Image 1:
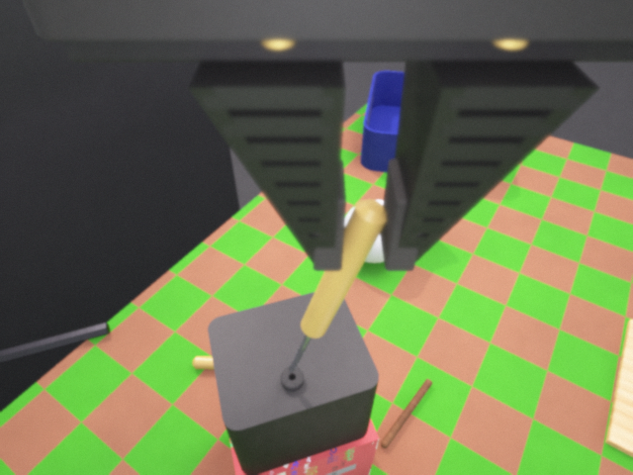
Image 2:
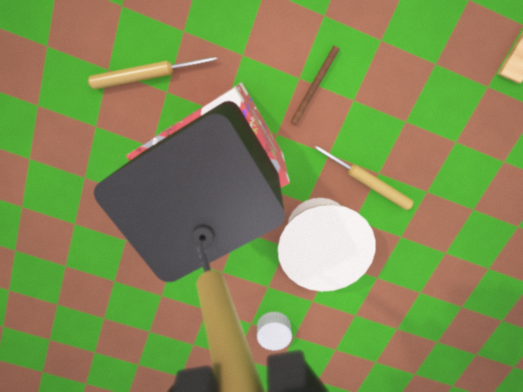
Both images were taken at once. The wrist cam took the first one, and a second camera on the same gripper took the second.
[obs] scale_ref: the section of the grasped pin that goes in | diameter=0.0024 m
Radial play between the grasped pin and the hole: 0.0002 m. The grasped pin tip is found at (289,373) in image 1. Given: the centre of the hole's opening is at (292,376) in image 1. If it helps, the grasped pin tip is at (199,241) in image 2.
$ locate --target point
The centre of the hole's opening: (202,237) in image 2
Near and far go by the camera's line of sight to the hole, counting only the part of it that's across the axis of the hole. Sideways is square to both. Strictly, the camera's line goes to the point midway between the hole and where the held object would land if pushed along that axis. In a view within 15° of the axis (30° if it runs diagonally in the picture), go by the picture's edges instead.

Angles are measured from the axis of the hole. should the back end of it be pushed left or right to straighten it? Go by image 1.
left
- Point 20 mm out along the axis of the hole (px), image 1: (289,348)
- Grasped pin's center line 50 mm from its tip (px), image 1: (331,291)
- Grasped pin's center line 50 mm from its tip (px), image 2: (221,320)
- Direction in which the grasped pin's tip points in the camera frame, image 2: [-0.27, -0.27, 0.92]
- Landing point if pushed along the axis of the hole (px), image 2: (200,238)
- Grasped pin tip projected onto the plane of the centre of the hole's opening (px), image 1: (290,376)
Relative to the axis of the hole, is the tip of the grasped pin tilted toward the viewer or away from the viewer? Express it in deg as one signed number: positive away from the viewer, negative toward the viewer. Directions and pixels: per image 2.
9
